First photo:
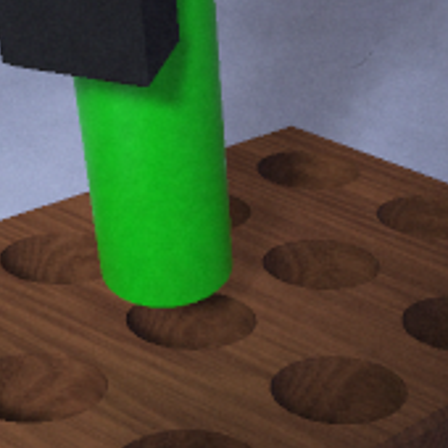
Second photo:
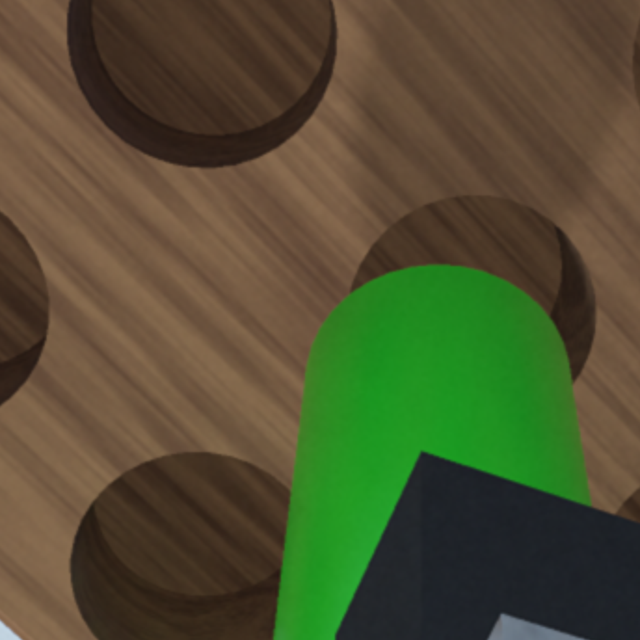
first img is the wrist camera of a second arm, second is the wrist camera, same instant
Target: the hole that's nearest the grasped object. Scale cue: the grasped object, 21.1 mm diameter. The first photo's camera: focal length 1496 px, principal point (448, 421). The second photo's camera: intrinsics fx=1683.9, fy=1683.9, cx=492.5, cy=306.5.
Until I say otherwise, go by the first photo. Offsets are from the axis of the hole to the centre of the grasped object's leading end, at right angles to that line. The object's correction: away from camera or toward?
Away from the camera.

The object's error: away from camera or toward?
Toward the camera.

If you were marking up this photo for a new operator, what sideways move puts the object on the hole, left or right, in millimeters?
Right, 3.8 mm

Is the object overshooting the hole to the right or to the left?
left

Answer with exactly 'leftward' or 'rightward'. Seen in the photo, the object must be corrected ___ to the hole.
rightward

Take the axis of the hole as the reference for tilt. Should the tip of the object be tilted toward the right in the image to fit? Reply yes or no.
no

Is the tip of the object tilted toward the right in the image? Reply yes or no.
yes

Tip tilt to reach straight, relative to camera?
13.5° toward the camera.

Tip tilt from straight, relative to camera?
13.5° away from the camera.
